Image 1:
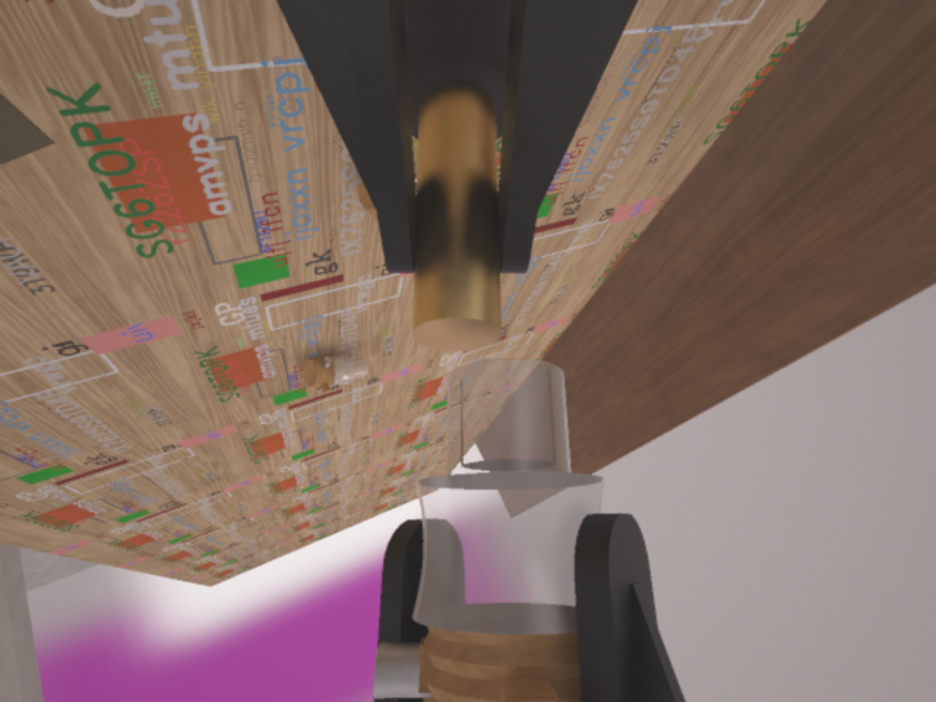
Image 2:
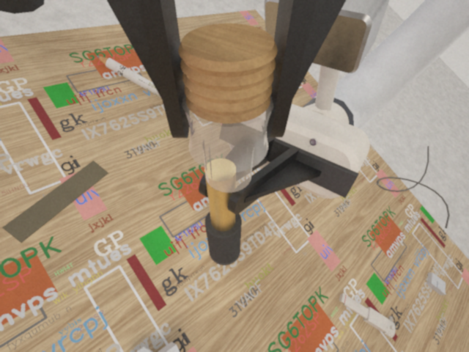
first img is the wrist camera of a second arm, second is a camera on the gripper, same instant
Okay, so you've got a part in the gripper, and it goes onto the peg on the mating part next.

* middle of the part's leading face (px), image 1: (504, 376)
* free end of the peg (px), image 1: (457, 335)
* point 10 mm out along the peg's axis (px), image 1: (457, 400)
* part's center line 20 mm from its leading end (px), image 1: (509, 509)
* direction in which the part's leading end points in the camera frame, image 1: [-0.01, -0.95, 0.30]
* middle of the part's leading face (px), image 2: (228, 175)
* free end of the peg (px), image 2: (220, 169)
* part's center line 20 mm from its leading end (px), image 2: (228, 135)
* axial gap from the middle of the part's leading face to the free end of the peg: 5 mm
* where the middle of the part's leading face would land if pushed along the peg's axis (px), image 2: (228, 183)
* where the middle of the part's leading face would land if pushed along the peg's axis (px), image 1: (504, 345)

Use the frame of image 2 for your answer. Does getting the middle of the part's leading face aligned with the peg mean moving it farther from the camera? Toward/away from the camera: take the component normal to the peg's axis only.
yes

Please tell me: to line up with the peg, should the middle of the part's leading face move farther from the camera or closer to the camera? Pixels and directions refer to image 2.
farther

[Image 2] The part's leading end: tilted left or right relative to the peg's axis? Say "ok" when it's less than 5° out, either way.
ok

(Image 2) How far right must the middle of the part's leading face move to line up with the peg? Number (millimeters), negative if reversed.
-3

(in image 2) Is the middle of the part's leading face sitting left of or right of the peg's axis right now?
right
